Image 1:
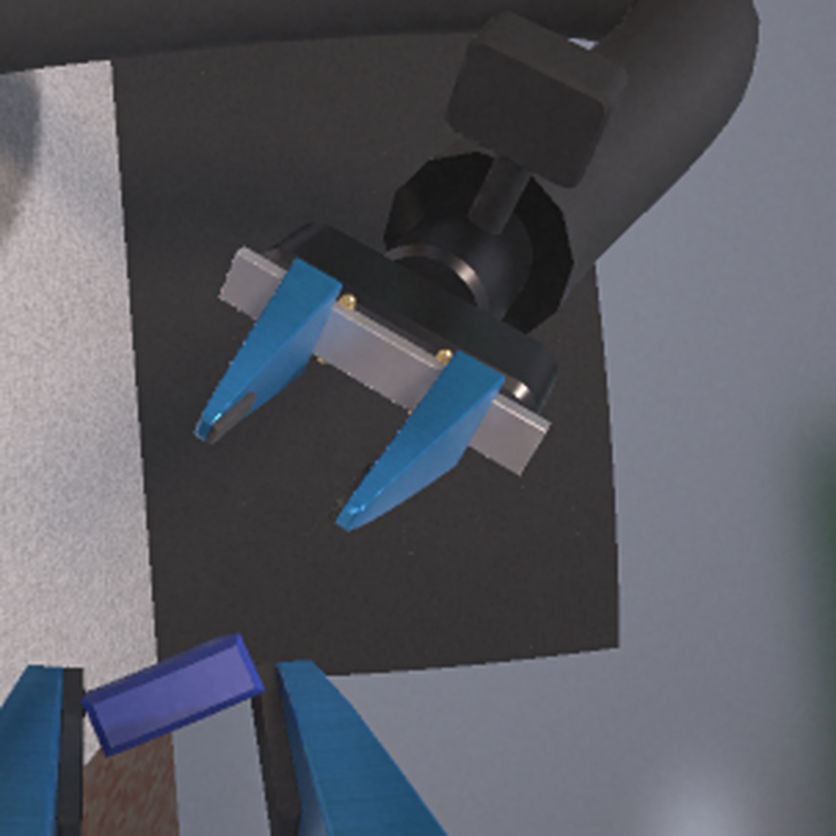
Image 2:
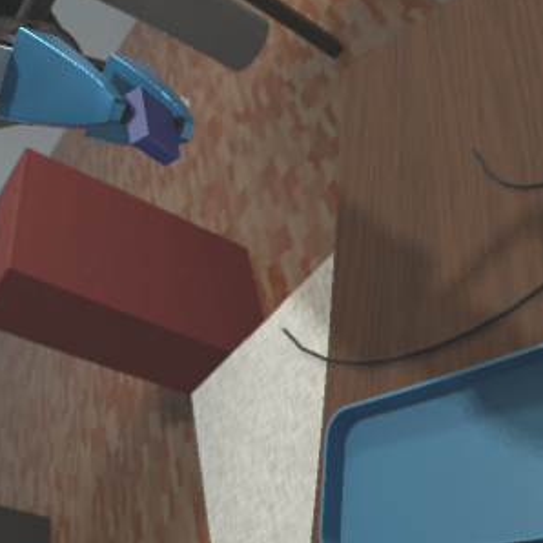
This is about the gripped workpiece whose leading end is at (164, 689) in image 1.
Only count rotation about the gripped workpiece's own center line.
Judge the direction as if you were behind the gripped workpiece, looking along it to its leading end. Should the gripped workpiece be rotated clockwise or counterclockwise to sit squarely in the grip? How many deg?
clockwise, 22°

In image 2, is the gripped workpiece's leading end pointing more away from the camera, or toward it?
toward

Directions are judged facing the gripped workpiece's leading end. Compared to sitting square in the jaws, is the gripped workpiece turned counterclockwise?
no
